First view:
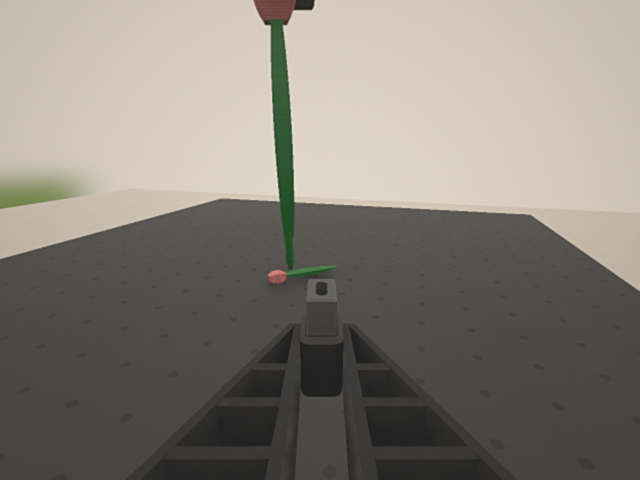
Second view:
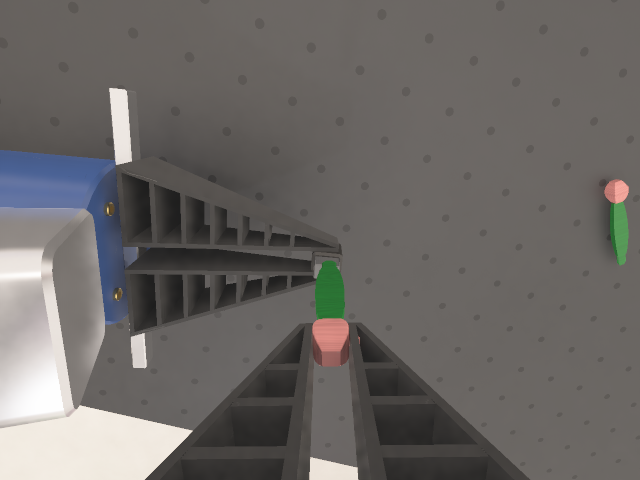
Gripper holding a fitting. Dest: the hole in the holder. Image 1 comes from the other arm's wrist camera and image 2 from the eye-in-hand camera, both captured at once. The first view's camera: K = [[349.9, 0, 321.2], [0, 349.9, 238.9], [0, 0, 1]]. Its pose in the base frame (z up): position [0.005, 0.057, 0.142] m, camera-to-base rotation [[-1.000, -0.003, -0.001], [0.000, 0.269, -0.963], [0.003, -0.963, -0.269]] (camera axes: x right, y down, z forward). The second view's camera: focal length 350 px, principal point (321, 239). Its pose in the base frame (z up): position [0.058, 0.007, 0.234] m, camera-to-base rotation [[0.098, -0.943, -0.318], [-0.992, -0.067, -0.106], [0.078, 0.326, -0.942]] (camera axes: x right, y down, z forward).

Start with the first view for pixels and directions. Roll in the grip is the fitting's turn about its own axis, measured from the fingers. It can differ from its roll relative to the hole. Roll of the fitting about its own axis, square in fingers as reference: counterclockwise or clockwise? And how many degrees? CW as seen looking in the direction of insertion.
0°
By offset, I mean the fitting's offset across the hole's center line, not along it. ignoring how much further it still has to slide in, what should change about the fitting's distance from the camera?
make it closer
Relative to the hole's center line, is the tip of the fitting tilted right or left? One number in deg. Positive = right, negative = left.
1
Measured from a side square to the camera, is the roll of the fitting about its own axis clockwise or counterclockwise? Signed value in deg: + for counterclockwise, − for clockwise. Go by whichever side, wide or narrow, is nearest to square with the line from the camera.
1
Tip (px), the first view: (290, 266)
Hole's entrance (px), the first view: (321, 288)
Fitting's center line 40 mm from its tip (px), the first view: (277, 44)
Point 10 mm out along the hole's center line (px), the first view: (321, 243)
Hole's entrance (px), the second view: (326, 272)
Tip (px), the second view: (329, 262)
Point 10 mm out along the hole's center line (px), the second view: (326, 284)
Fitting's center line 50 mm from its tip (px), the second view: (330, 341)
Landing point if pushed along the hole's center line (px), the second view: (329, 257)
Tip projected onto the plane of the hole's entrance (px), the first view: (291, 287)
